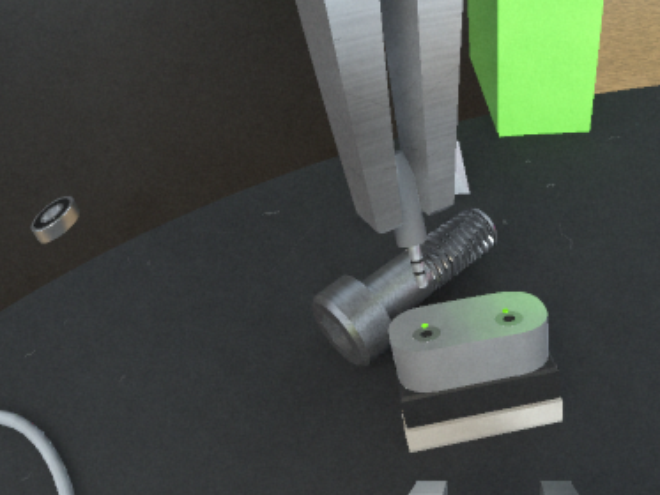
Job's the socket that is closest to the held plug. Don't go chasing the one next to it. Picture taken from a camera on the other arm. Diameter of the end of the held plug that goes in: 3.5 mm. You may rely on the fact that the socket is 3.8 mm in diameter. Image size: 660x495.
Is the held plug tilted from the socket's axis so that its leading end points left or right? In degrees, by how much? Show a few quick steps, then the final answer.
Leading end at (422, 285)
30 mm back along its center line: (399, 186)
If it were straight, that would be at (406, 186)
The difference has a component of 7.4 px left
At about 3.85 px/mm, that's 7.4 / 3.85 = 1.9 mm
Its tail end leans asin(1.9 / 30) = 4° that way, so its leading end points right
Answer: Right, 4°
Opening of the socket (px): (426, 333)
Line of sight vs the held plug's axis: 65°
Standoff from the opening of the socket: 16.1 mm
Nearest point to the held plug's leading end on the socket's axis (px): (418, 286)
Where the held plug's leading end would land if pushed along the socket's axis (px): (430, 332)
